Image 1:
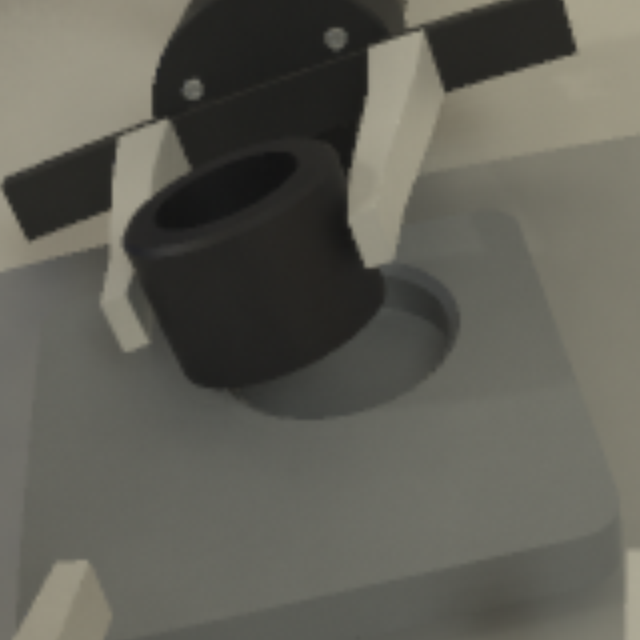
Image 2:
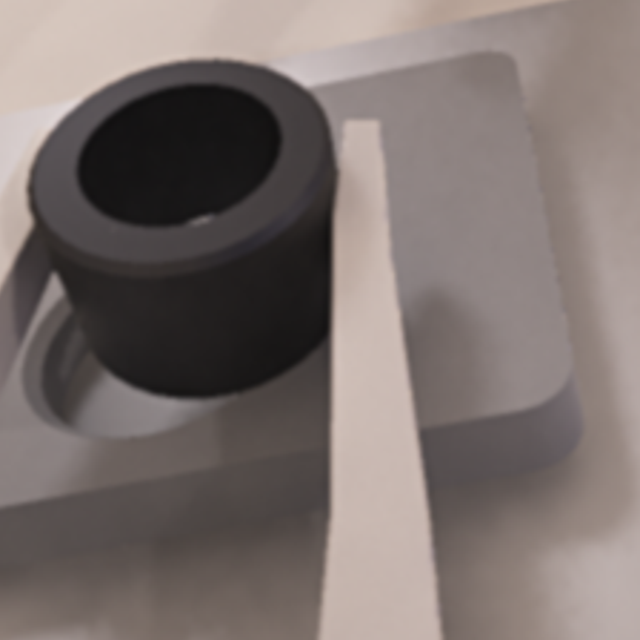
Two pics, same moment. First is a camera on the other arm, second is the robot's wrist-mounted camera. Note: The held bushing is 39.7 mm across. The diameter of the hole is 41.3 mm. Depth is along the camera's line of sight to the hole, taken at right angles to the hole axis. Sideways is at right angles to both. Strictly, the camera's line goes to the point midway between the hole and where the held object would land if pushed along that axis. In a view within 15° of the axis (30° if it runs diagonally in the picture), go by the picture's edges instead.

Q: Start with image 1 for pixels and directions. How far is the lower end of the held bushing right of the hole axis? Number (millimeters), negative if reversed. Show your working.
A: Lower end at (282, 323), hole at (336, 333)
Gap along the axis ≈ 5.0 mm
Pushed straight in, it lands at (287, 344)
Its miss has a component of 49.4 px left
Scale that way ≈ 5.52 px/mm
Offset = 49.4 / 5.52 = 8.9 mm
Final answer: -8.9

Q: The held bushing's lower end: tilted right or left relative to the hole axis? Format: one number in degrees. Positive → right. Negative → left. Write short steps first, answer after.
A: Lower end at (282, 323)
20 mm back along its center line: (240, 226)
If it were straight, that would be at (258, 231)
The difference has a component of 16.9 px left
At about 5.85 px/mm, that's 16.9 / 5.85 = 2.9 mm
Its upper end leans asin(2.9 / 20) = 8° that way, so its lower end points right
Final answer: 8

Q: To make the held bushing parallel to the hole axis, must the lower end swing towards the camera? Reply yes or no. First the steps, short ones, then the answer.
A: If it were straight, the held bushing would be seen about 54° from end-on
It's seen about 65° from end-on
Its upper end leans 65 - 54 = 11° away from the camera, so its lower end points towards the camera
Final answer: No
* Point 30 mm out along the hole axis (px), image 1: (304, 195)
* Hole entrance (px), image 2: (171, 317)
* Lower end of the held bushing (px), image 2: (218, 282)
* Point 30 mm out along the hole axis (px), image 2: (96, 157)
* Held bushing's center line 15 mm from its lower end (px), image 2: (198, 214)
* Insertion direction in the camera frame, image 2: [0.20, 0.83, 0.52]
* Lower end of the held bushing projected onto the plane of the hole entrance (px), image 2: (229, 306)

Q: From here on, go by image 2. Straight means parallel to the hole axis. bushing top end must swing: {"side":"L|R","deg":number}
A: {"side":"L","deg":4}

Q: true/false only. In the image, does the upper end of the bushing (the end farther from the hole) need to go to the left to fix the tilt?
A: true
